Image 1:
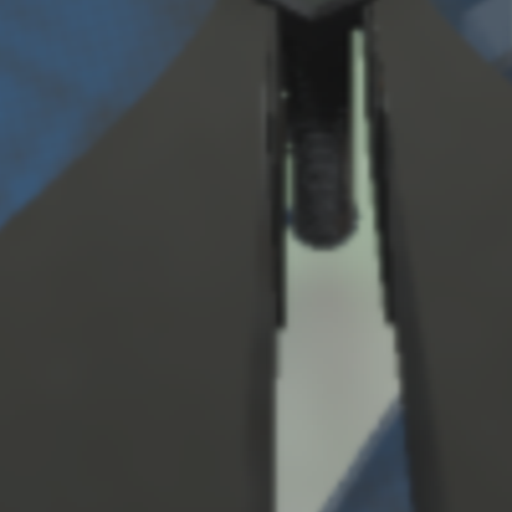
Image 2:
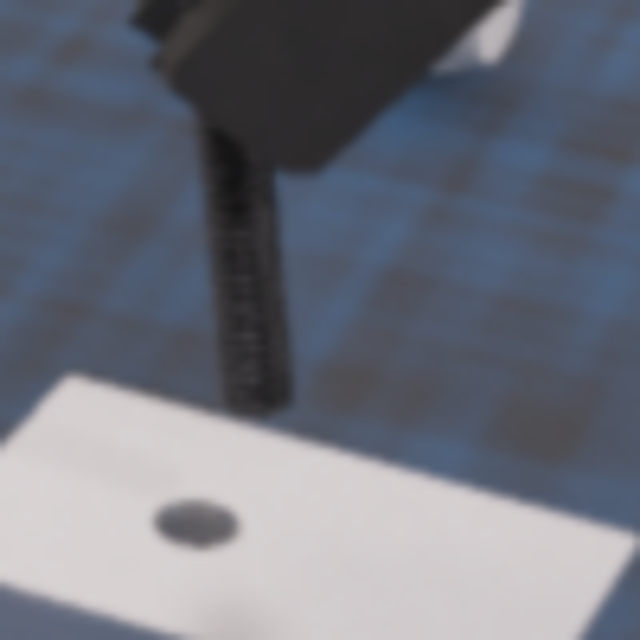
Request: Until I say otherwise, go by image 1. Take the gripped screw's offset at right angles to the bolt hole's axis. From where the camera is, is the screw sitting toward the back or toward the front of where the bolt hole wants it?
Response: front

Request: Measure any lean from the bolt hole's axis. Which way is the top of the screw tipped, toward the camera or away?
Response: away

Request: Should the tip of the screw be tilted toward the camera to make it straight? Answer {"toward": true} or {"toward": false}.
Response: {"toward": false}
